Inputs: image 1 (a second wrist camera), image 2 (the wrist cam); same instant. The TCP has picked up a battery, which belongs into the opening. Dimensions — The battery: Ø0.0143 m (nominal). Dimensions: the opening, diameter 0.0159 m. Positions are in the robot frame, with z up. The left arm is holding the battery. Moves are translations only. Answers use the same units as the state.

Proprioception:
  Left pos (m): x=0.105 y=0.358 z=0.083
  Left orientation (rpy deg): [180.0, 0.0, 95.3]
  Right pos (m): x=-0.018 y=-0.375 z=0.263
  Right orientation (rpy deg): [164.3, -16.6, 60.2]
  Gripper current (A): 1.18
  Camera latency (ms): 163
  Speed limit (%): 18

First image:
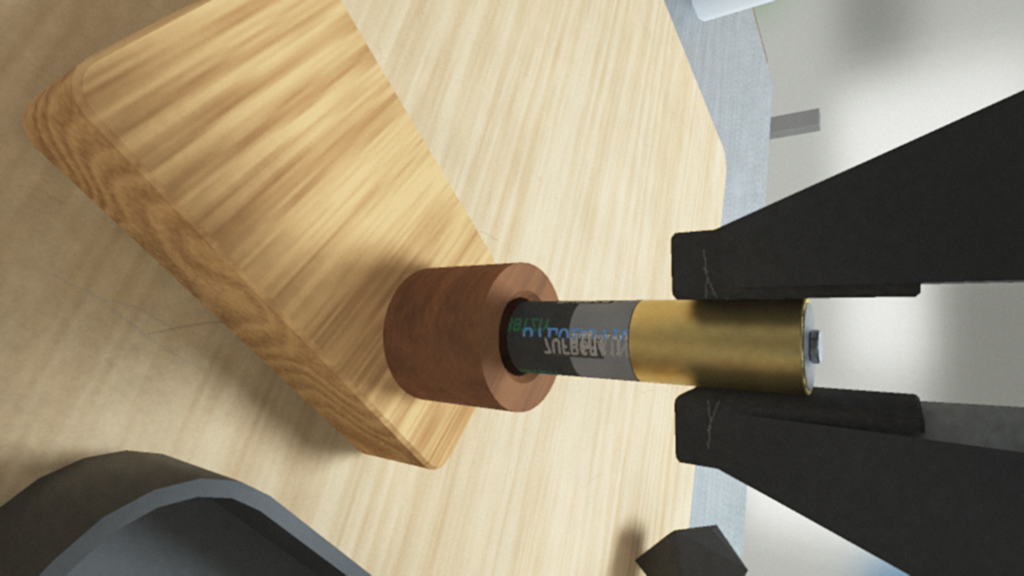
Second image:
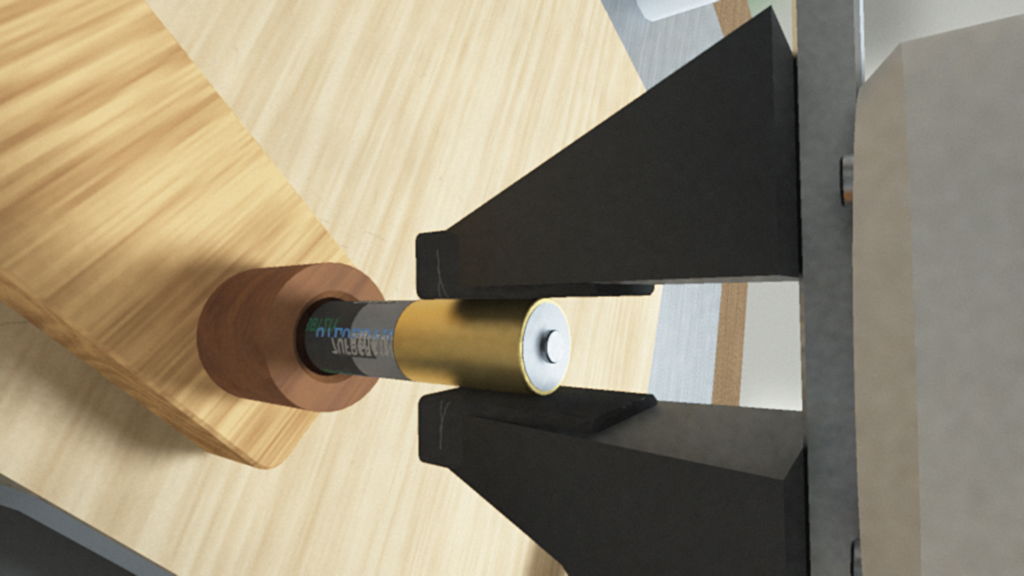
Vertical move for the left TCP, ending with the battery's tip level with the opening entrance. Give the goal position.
x=0.105 y=0.358 z=0.083
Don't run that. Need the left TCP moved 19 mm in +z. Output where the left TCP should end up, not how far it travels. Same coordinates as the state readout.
x=0.105 y=0.358 z=0.102
